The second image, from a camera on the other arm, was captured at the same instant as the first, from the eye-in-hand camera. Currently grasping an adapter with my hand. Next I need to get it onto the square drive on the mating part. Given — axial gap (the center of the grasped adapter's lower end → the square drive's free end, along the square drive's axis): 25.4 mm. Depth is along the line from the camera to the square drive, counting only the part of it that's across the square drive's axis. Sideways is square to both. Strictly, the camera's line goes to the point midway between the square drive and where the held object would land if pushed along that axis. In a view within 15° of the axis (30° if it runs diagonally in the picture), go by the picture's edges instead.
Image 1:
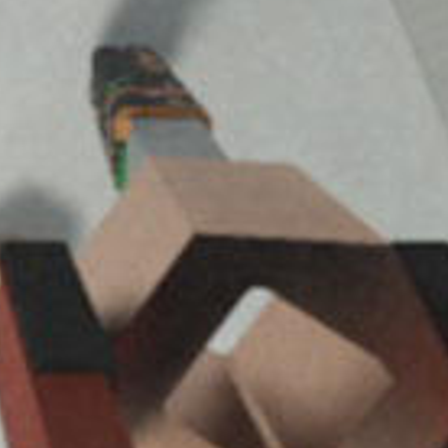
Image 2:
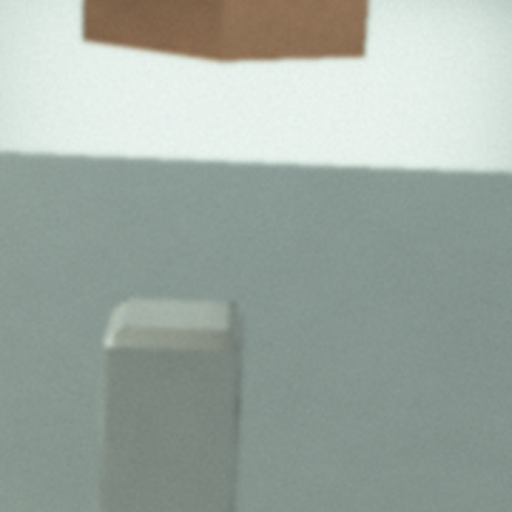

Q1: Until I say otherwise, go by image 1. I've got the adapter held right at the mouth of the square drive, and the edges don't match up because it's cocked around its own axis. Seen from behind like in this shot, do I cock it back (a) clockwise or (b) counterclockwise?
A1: b
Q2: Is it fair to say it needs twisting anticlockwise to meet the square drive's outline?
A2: Yes
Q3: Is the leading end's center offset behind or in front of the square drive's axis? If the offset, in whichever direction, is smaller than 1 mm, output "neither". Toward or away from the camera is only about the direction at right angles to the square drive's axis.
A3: In front
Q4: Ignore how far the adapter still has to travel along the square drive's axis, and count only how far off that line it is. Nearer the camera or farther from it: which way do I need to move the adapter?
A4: Farther from it.
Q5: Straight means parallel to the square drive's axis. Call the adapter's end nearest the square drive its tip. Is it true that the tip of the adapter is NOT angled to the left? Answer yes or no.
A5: no
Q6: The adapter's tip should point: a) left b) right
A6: b
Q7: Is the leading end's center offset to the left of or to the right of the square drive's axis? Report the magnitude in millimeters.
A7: Left, 2 mm
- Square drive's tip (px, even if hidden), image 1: (209, 242)
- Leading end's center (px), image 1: (209, 276)
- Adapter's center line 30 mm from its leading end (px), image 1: (275, 390)
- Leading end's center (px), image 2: (227, 39)
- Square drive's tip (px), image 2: (176, 313)
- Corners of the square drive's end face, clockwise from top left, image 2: (124, 297), (234, 301), (232, 331), (115, 326)
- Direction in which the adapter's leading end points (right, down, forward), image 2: [-0.06, 0.98, 0.20]
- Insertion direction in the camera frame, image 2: [-0.05, 0.98, 0.17]
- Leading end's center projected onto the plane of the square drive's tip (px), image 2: (216, 304)
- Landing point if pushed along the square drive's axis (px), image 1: (179, 214)
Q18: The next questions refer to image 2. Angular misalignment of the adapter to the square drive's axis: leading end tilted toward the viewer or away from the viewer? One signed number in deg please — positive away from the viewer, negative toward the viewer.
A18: 2
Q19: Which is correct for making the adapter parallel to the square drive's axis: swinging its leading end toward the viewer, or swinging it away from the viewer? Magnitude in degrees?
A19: Toward, 2°
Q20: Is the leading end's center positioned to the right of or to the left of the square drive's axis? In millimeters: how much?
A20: Right, 4 mm
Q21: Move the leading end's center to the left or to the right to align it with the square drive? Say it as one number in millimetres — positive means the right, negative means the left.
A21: -4
